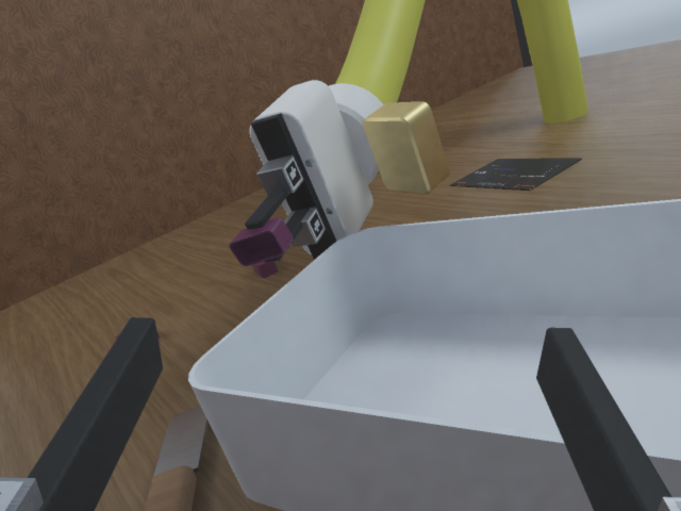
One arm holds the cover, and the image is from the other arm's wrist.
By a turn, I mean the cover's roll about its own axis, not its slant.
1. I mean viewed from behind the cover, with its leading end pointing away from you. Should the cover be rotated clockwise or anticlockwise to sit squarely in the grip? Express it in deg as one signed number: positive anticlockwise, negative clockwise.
+7.6
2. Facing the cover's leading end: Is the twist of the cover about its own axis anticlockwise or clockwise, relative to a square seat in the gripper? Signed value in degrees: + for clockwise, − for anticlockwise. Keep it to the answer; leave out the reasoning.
-7.6
